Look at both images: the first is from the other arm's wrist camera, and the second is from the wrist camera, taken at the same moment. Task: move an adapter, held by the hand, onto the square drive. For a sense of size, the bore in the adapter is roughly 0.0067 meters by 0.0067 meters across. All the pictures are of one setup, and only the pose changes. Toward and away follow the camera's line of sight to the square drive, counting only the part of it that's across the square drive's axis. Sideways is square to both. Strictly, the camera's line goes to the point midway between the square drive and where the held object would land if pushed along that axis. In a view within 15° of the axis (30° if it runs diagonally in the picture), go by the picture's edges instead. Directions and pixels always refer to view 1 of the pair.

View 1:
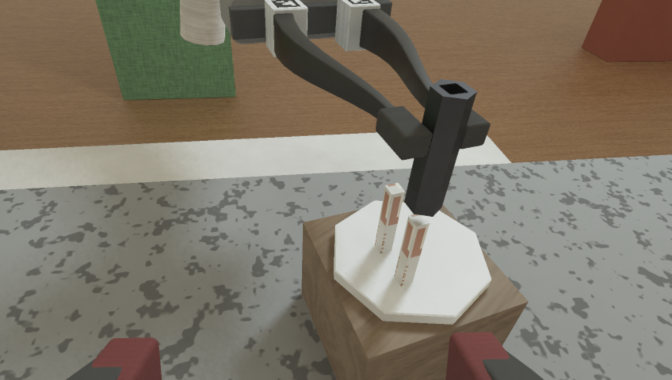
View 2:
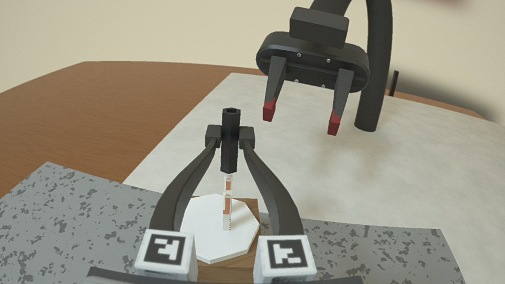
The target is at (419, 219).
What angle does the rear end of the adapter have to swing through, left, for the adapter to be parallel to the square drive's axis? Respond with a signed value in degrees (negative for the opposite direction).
0
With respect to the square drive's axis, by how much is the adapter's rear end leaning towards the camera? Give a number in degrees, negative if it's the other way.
0
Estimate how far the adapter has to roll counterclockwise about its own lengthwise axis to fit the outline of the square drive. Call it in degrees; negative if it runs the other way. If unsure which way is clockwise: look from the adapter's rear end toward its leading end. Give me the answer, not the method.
0
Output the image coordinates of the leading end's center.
(422, 205)
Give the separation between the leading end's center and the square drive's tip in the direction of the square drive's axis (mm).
7.2 mm

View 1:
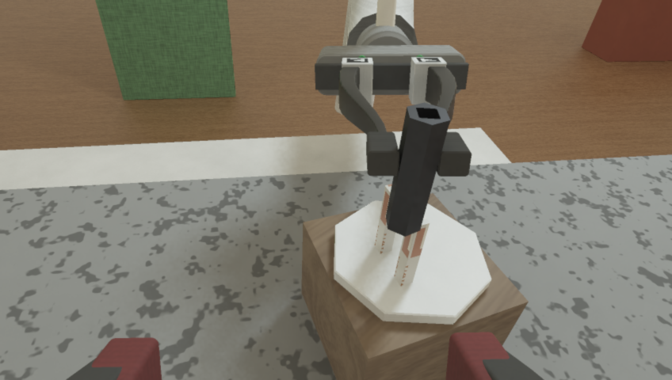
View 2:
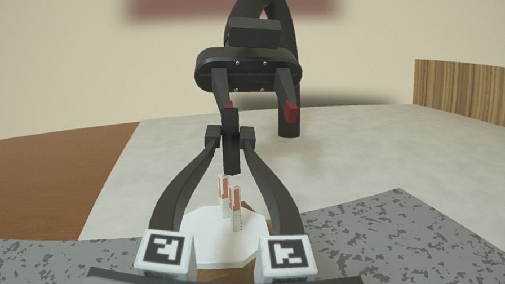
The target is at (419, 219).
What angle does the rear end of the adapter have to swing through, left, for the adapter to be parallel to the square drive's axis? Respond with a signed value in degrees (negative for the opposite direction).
0
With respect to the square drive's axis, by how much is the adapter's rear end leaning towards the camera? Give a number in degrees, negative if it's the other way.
0
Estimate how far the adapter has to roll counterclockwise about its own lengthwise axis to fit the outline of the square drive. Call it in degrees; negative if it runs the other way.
22
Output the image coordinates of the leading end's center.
(402, 223)
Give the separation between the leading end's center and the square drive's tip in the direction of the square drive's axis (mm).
0.1 mm

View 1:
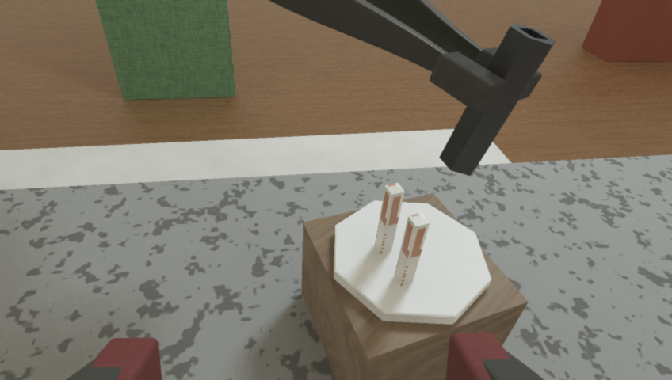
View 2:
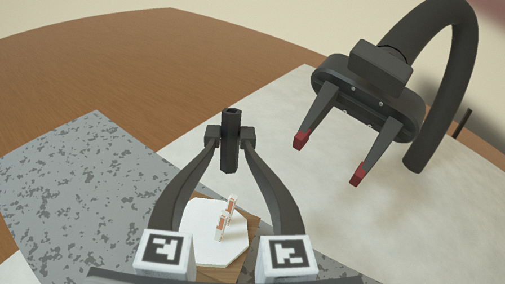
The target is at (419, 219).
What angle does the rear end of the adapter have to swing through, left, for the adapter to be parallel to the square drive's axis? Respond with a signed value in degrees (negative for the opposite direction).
11
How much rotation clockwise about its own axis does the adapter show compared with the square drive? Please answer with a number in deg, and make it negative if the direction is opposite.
-4
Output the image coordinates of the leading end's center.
(457, 163)
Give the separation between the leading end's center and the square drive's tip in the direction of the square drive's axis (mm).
25.7 mm

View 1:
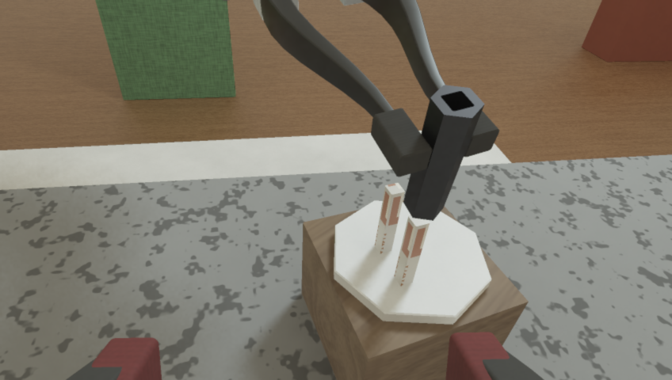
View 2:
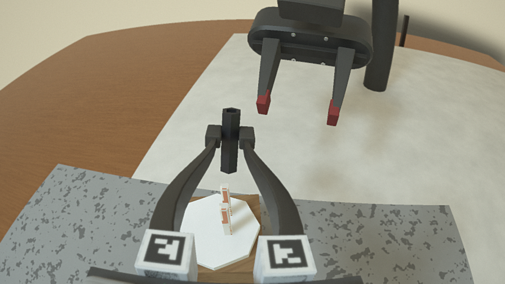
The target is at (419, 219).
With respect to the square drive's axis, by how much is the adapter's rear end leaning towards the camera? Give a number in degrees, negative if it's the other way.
13
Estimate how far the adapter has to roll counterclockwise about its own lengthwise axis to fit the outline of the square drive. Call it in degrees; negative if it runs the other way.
0
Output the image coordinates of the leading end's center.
(423, 205)
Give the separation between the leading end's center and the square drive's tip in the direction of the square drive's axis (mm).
13.0 mm

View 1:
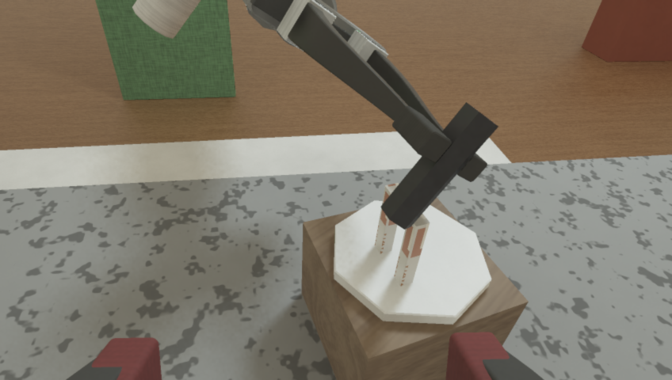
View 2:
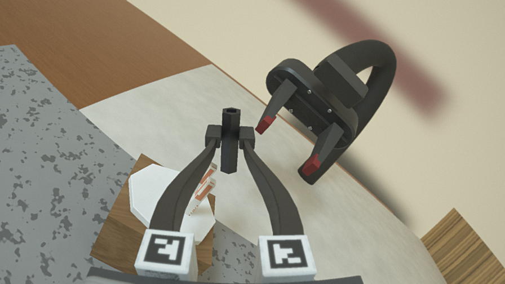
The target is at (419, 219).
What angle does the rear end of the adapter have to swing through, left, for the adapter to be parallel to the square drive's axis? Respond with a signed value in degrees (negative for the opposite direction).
26
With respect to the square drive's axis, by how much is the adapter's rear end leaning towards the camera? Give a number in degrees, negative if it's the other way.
-22
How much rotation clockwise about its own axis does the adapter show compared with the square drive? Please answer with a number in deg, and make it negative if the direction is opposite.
1
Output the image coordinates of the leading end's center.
(395, 217)
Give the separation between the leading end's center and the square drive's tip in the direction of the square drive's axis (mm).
4.0 mm

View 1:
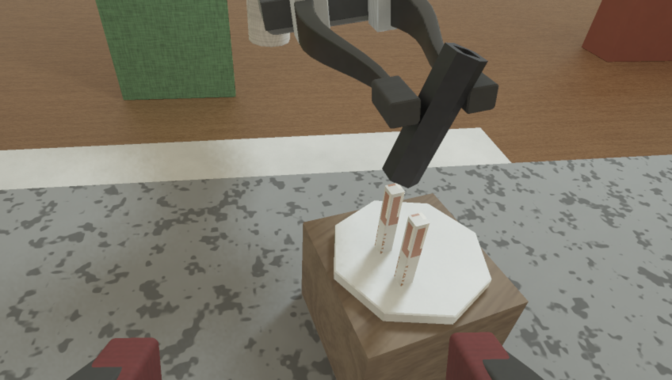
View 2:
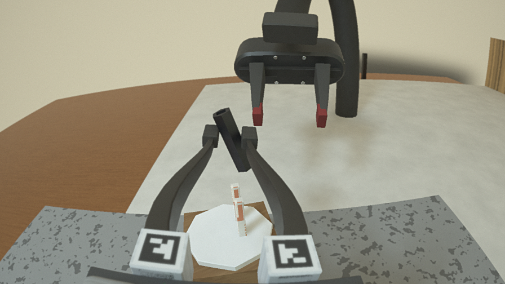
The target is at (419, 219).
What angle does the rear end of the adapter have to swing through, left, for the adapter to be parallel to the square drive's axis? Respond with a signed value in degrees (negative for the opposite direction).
14
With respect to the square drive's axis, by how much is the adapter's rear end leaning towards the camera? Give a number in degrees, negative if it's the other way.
-9
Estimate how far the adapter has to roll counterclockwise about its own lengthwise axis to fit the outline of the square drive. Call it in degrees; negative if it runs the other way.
3
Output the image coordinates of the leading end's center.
(399, 176)
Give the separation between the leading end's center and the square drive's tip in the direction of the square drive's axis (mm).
18.9 mm
